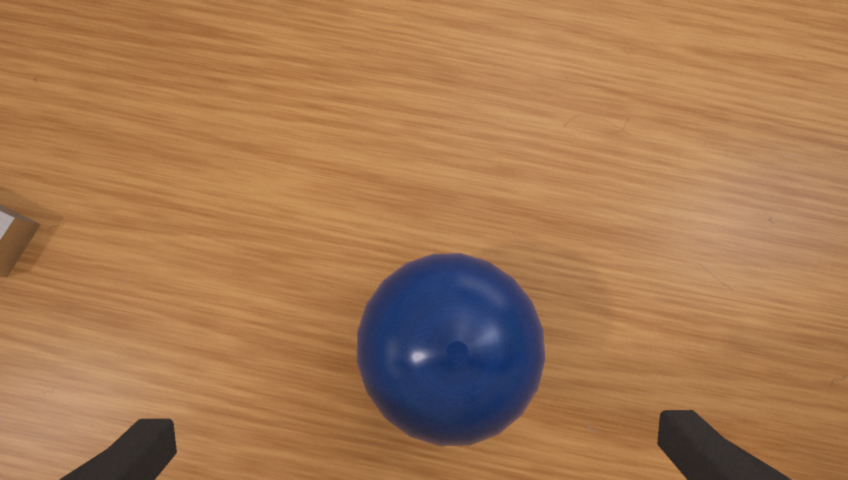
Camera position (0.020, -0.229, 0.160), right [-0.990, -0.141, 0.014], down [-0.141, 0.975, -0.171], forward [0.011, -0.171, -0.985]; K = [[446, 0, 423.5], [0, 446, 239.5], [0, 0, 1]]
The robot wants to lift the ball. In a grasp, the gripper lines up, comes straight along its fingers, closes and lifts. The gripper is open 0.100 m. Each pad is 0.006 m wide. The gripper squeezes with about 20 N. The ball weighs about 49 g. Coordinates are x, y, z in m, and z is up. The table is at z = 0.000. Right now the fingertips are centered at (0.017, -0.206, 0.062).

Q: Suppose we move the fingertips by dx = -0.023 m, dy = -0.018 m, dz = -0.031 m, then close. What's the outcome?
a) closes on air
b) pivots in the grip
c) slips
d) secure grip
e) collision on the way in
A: d

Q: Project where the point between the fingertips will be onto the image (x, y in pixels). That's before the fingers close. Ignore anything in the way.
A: (507, 350)

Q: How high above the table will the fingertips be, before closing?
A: 0.032 m
